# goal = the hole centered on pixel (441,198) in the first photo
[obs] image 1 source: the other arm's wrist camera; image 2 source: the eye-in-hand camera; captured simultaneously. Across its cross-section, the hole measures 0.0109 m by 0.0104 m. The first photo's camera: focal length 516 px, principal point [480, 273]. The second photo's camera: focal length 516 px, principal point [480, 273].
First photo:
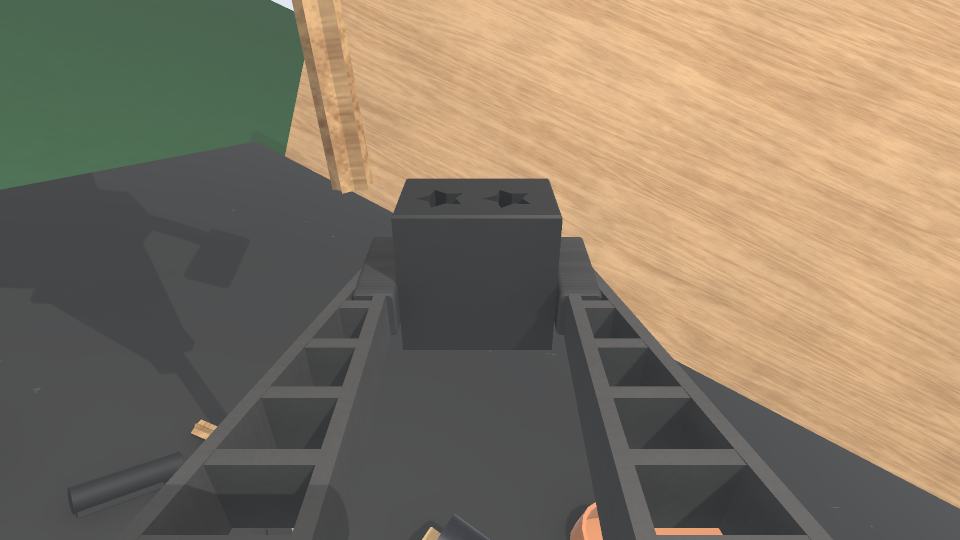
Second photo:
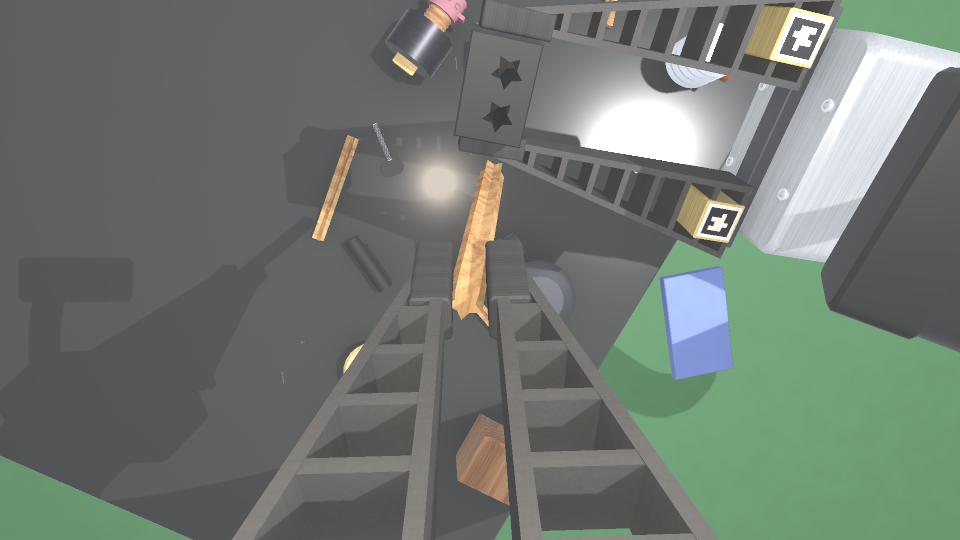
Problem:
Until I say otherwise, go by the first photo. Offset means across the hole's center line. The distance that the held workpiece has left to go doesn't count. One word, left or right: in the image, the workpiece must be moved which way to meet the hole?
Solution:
right
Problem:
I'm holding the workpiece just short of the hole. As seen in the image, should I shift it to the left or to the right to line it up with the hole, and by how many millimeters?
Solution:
To the right, 18 mm
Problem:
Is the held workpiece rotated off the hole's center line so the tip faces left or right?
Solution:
Right
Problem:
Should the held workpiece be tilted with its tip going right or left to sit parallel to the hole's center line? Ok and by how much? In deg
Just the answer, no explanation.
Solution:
4° left
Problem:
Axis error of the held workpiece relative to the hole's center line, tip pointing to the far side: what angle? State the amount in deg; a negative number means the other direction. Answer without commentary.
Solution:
-6
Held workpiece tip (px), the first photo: [353, 187]
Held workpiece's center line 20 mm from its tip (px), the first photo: [334, 88]
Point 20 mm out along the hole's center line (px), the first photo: [437, 104]
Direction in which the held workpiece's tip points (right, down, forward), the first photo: [0.09, 0.91, 0.40]
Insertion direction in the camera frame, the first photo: [0.00, 0.87, 0.49]
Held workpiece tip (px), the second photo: [492, 170]
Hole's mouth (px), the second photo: [498, 116]
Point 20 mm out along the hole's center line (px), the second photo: [500, 130]
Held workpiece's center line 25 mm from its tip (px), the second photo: [486, 200]
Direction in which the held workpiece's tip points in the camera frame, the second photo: [0.10, -0.54, 0.83]
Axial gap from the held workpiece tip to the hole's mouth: 3 mm
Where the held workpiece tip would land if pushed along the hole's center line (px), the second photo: [492, 168]
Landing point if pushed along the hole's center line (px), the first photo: [355, 201]
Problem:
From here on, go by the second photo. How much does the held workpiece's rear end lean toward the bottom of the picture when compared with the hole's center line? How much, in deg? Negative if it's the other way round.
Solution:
4
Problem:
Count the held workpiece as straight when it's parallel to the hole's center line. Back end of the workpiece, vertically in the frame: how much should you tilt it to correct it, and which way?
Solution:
4°, up
